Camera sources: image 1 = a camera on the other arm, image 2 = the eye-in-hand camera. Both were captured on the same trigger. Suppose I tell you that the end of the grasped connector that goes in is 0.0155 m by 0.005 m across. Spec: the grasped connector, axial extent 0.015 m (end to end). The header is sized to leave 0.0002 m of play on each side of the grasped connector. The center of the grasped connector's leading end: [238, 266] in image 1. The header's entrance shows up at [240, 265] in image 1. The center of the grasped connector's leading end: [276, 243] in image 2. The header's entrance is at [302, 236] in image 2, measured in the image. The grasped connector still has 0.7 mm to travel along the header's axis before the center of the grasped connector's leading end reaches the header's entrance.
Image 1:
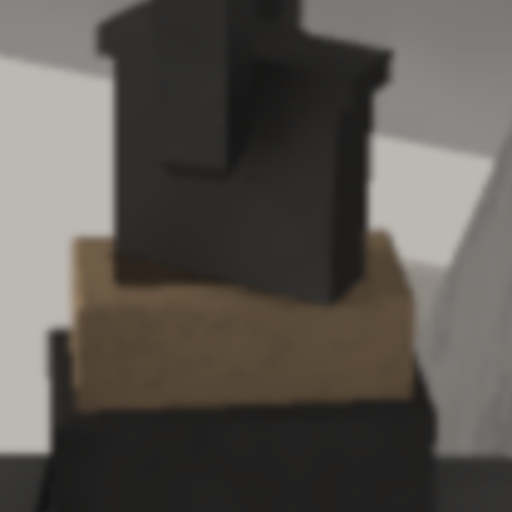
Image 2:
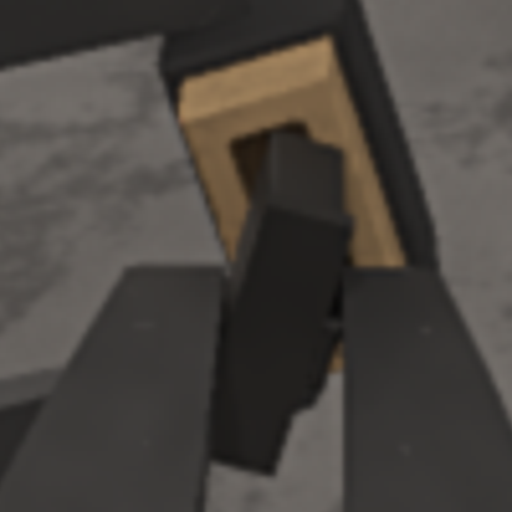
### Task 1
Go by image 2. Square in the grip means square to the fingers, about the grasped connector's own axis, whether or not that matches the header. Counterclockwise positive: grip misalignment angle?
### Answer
-15°

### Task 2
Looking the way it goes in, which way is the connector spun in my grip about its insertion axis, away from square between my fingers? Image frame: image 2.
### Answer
Clockwise

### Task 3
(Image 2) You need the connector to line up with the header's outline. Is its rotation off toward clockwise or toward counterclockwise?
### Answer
It's off toward clockwise.

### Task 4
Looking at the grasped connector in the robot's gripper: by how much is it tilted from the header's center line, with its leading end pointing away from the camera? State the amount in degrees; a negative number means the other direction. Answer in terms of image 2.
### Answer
0
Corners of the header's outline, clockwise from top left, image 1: [110, 250], [359, 243], [372, 280], [115, 288]
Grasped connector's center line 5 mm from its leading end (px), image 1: [240, 192]
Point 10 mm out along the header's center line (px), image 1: [244, 117]
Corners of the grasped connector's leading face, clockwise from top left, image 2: [272, 126], [346, 146], [279, 356], [207, 337]
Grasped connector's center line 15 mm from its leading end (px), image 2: [270, 343]
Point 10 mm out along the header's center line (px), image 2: [300, 299]
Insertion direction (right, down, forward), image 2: [-0.08, -0.27, 0.96]
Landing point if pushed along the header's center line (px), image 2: [276, 238]
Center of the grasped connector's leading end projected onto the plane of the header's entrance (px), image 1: [237, 277]

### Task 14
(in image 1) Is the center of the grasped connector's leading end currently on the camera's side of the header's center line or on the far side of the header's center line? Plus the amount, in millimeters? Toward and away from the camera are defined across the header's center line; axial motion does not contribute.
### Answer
Camera's side, 2 mm

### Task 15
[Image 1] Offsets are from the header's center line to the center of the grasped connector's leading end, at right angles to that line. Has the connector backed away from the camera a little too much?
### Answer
No
